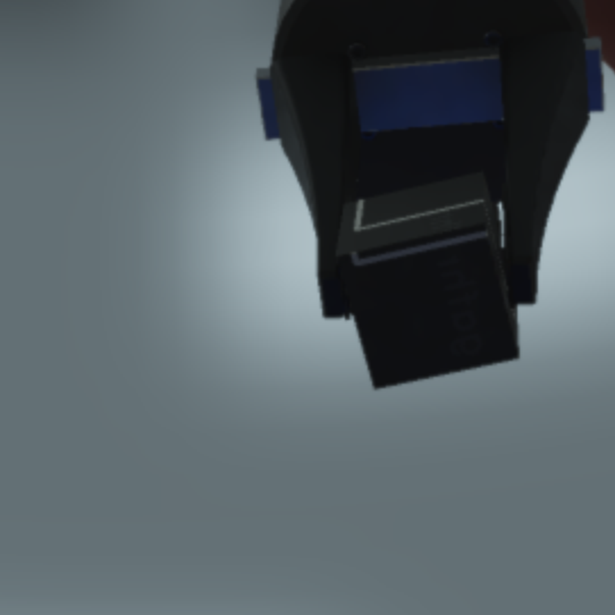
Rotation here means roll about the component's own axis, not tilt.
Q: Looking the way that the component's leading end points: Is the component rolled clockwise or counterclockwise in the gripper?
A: Clockwise
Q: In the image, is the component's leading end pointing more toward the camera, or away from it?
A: Toward
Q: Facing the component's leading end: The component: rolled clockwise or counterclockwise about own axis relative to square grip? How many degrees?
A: 9.0° counterclockwise
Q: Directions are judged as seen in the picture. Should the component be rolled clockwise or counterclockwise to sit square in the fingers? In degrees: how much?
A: 9.0° clockwise
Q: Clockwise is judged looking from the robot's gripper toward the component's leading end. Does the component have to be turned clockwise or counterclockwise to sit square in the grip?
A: Counterclockwise
